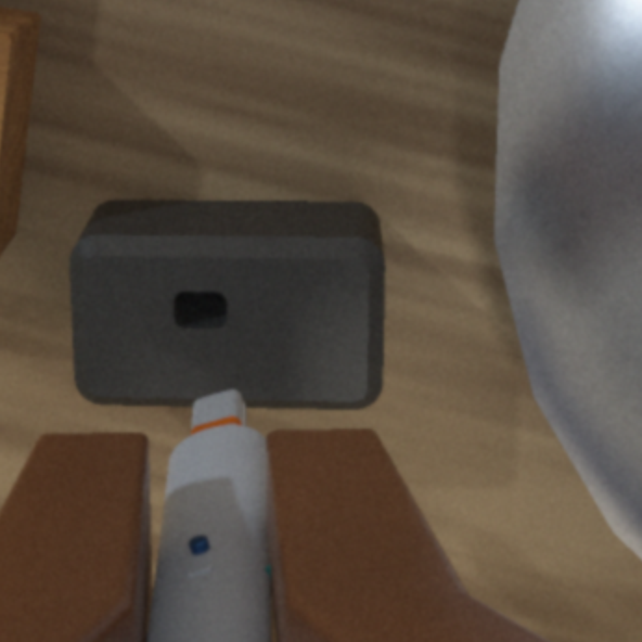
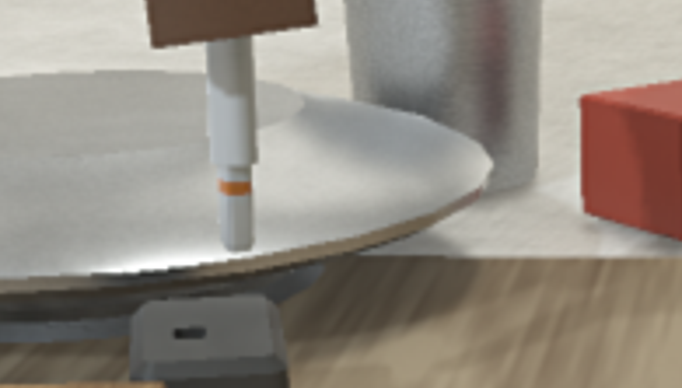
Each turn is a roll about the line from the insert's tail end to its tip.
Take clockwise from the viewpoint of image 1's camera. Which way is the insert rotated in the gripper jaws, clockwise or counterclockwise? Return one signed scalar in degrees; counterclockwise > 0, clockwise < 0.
17
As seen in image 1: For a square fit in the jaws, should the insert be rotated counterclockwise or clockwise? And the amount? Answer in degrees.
clockwise, 17°
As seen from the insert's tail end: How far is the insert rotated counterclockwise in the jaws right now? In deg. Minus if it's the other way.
17
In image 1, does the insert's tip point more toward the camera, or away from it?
away
